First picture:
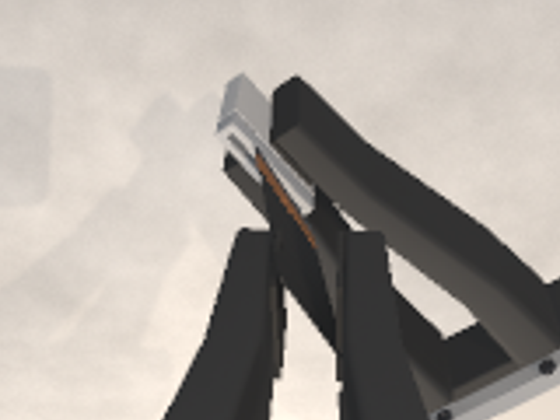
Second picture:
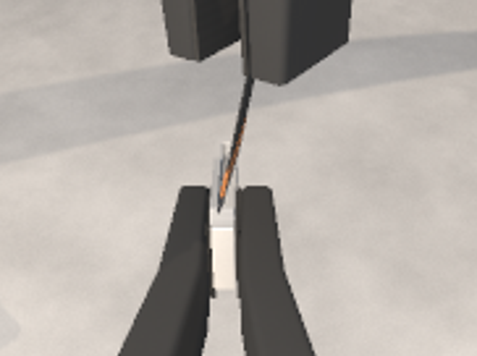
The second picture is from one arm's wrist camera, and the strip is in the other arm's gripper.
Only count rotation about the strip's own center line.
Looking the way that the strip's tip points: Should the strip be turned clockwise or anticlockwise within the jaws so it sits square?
Clockwise
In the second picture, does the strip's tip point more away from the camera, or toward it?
Away
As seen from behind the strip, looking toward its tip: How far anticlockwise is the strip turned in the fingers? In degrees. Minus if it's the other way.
+29
